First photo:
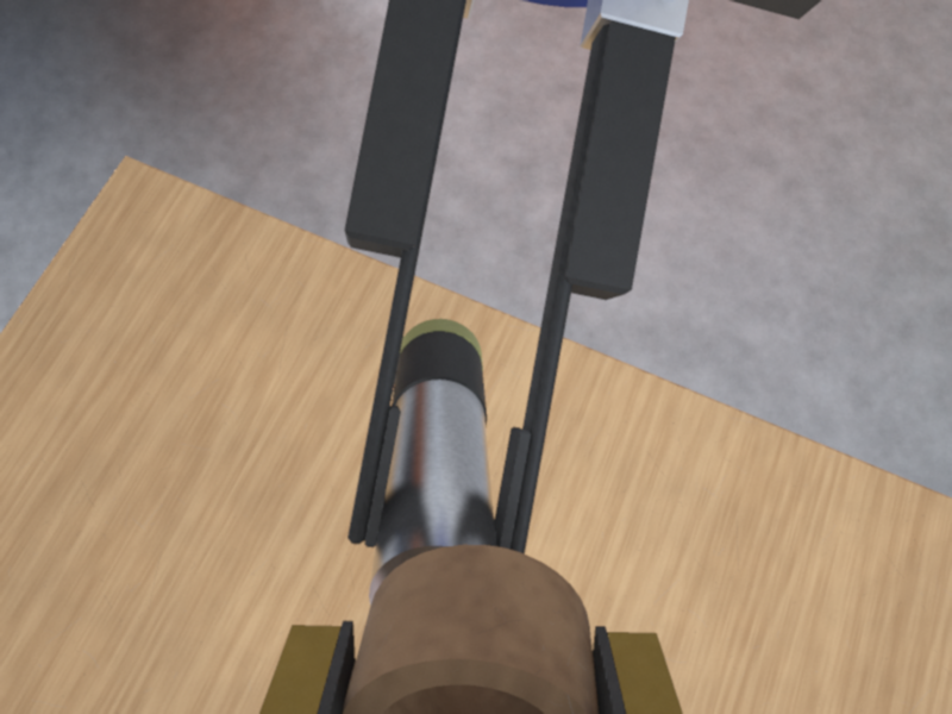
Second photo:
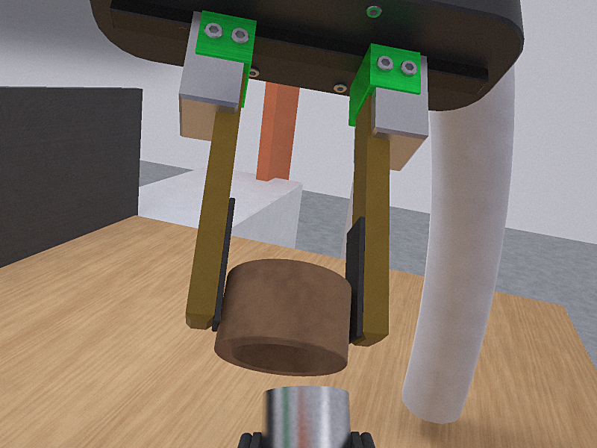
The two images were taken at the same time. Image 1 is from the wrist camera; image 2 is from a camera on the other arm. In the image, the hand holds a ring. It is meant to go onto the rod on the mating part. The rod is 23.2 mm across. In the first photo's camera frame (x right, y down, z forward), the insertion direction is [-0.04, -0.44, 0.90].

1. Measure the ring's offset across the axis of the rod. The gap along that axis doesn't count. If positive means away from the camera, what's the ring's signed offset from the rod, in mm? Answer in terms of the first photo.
-1.4 mm

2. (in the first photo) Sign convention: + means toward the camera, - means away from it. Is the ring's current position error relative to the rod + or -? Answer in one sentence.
The error is +.

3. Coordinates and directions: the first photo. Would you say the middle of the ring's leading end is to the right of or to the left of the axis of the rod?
right

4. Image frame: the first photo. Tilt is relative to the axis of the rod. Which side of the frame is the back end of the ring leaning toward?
Left

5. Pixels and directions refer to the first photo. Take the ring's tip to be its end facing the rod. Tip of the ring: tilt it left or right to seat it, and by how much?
Left by 6°
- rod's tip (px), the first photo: (435, 596)
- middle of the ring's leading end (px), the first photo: (478, 628)
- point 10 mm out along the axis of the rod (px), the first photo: (434, 642)
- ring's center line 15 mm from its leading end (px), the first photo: (471, 710)
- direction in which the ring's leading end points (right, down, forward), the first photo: [0.07, -0.45, 0.89]
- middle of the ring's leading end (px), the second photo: (280, 359)
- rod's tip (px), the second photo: (305, 394)
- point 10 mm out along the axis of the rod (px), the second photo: (305, 357)
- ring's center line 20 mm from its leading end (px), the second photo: (288, 290)
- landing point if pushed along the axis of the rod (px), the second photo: (280, 392)
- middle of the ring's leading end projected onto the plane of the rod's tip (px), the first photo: (476, 589)
